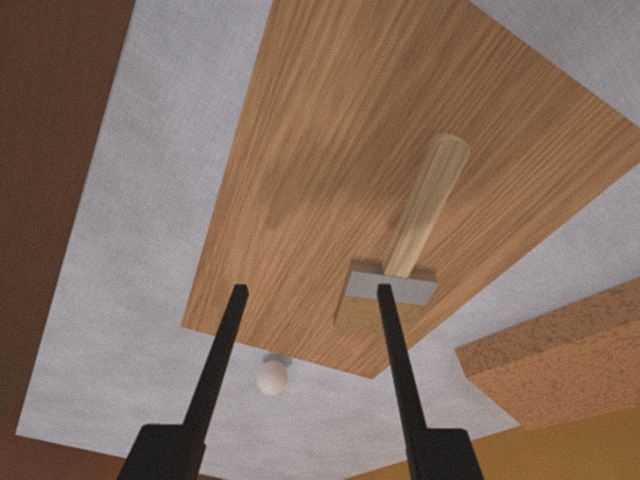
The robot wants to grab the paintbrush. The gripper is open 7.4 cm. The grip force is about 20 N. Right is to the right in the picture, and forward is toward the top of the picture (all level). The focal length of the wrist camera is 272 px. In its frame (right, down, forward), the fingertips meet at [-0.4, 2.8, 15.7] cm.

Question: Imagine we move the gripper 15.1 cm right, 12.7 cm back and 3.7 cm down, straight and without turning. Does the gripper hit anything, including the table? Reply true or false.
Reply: true

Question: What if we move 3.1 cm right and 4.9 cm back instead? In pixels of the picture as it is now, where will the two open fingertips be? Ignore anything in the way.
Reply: [305, 338] and [413, 339]

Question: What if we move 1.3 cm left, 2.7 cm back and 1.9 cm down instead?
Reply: [242, 294] and [348, 294]
